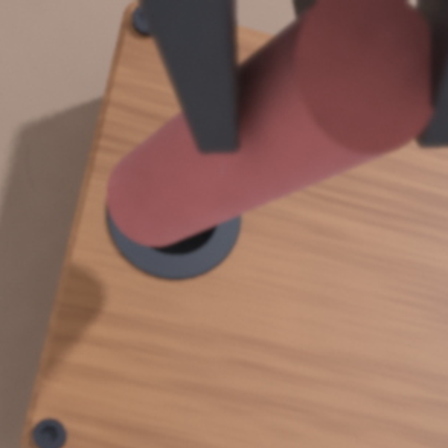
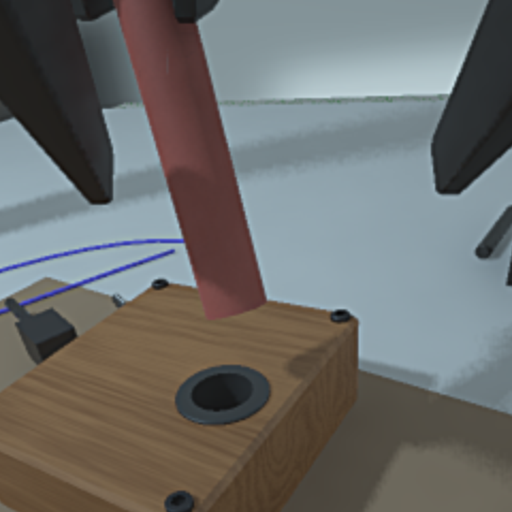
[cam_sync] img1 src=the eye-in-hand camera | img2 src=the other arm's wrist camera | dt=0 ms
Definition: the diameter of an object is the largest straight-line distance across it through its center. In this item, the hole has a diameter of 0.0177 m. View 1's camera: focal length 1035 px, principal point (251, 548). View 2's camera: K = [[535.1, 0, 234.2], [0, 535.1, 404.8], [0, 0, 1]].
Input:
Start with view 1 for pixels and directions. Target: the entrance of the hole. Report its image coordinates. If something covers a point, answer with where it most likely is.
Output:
(174, 212)
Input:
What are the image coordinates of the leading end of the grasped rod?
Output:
(152, 197)
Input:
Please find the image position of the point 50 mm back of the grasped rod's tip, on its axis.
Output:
(253, 138)
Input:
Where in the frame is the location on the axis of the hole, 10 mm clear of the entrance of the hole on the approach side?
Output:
(177, 190)
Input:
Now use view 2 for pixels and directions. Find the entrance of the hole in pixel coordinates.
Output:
(221, 391)
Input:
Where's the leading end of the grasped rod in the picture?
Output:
(236, 309)
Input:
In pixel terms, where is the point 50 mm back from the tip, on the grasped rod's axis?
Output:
(179, 101)
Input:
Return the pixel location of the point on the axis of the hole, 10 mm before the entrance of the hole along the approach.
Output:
(216, 361)
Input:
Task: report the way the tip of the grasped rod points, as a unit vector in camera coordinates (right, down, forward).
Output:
[0.27, 0.91, 0.31]
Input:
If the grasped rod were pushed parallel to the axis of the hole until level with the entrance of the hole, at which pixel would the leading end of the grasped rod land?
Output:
(246, 378)
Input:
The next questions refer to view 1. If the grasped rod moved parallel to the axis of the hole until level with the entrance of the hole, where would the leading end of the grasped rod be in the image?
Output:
(150, 246)
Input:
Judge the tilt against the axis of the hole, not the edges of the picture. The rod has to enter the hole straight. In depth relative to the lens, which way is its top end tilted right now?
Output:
Toward the lens
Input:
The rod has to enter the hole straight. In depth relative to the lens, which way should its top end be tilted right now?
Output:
Away from the lens
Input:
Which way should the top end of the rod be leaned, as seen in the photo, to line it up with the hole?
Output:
Left
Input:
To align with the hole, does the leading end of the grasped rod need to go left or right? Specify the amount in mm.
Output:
Right, 4.3 mm
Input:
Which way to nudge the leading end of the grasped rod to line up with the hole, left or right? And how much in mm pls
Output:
Right, 4.3 mm
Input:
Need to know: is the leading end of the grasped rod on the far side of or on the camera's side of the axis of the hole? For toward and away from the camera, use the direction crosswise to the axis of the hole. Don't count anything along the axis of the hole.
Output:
Camera's side
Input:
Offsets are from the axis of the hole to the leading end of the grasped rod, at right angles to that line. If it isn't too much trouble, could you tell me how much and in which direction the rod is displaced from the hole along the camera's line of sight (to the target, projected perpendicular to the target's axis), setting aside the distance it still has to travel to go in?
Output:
7.5 mm toward the camera
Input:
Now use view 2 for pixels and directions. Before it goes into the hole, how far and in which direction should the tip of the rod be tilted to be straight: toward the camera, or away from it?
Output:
20° away from the camera
